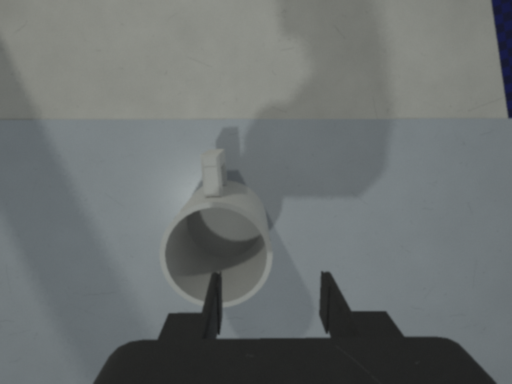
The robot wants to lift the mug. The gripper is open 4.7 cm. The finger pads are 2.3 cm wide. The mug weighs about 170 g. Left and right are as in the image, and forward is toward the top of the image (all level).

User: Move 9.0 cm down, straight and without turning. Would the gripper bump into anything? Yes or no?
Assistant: No
